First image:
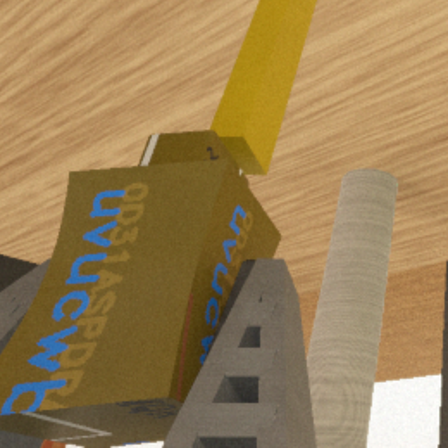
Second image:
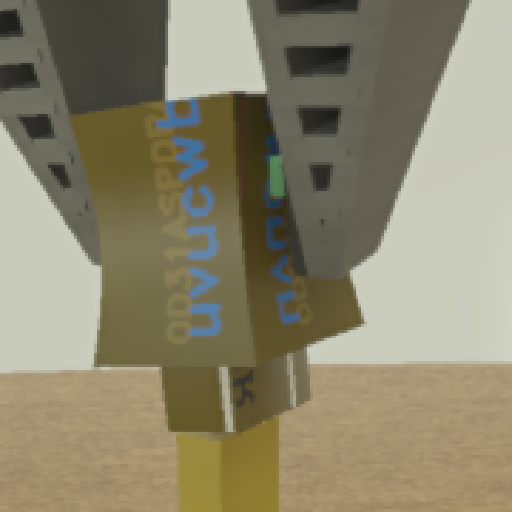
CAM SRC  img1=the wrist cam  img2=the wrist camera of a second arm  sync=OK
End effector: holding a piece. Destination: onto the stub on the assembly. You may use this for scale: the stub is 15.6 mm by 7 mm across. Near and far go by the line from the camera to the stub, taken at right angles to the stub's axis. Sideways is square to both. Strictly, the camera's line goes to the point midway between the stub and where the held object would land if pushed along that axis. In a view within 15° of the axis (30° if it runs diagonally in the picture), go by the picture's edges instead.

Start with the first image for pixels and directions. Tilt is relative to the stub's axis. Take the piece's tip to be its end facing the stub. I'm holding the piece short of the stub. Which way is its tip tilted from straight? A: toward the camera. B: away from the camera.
B
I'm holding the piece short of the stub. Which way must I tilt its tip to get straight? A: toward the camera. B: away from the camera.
A
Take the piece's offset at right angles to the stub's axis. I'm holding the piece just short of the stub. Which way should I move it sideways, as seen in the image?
Right.
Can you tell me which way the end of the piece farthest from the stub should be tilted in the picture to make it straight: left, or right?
Left
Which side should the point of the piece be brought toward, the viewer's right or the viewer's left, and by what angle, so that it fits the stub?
The viewer's right, 4°
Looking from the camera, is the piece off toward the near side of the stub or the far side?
Near side
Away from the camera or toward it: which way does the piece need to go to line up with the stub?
away
